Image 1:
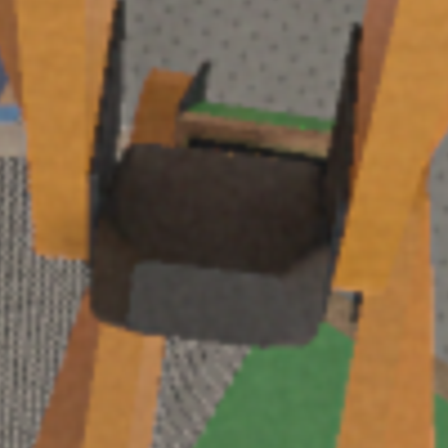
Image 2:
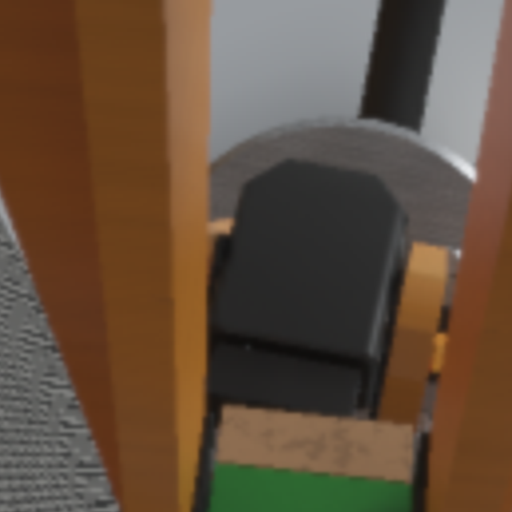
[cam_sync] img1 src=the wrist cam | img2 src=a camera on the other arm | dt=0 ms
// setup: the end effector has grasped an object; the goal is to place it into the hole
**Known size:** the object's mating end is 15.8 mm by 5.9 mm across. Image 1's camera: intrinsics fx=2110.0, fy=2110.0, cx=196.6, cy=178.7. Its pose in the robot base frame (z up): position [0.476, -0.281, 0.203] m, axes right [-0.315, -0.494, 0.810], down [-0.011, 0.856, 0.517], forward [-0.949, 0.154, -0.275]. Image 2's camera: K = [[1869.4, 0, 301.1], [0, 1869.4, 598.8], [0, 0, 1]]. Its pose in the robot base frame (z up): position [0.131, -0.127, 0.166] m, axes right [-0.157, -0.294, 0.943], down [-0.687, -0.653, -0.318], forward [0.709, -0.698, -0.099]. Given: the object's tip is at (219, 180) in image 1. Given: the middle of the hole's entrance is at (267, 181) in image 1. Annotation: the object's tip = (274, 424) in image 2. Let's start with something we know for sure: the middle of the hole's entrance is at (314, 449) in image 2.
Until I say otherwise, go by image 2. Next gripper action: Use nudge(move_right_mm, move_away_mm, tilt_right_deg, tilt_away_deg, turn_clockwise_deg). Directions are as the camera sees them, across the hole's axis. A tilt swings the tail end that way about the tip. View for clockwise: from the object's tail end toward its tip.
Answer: nudge(4.4, 0.2, -6, 9, 1)

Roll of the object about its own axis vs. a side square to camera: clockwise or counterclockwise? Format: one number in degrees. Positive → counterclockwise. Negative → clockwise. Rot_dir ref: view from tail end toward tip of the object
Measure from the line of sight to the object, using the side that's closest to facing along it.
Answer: -4

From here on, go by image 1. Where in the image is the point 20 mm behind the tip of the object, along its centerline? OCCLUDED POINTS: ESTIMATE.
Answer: (212, 245)

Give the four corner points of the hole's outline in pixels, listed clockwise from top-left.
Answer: (188, 135), (357, 161), (347, 227), (179, 202)

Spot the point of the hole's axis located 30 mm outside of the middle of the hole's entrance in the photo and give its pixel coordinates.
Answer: (236, 221)

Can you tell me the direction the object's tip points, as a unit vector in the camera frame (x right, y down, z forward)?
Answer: [0.04, -0.28, 0.96]

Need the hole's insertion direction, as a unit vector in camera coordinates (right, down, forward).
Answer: [0.12, -0.11, 0.99]

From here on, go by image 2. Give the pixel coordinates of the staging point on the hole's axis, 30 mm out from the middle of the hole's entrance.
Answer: (330, 269)

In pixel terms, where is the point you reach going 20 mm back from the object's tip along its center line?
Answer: (307, 284)

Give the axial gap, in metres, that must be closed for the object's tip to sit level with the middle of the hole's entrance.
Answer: 0.003 m

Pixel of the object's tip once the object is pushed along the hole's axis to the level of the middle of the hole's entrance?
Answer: (272, 443)

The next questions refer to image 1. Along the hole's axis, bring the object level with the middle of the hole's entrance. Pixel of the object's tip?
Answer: (223, 176)

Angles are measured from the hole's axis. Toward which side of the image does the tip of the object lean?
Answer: Left

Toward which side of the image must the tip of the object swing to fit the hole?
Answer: Right
